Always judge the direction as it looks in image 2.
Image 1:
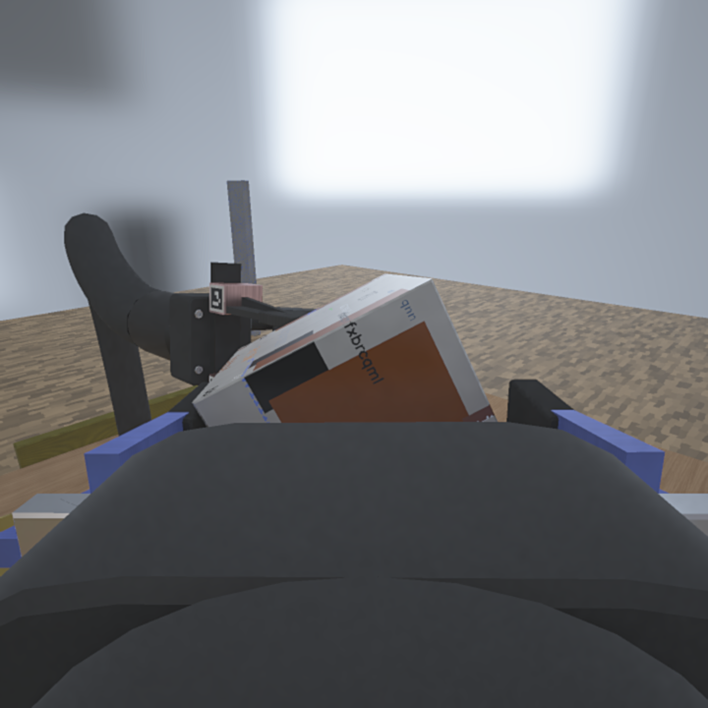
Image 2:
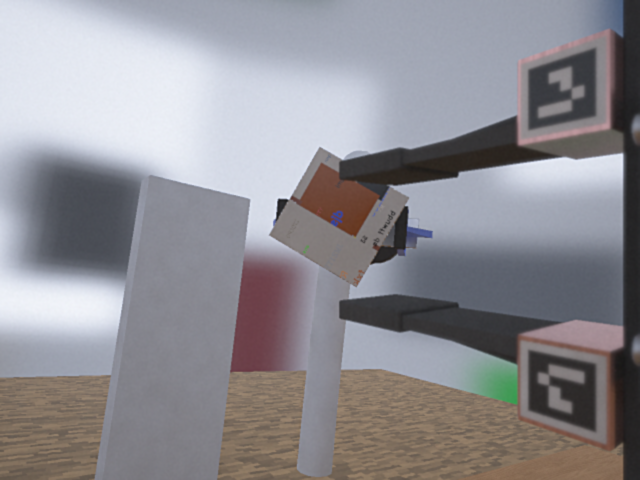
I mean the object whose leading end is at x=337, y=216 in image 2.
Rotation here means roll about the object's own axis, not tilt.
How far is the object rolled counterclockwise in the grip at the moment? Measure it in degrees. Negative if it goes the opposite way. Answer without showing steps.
-26
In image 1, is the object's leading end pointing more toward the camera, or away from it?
Away
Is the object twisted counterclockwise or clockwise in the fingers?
Clockwise
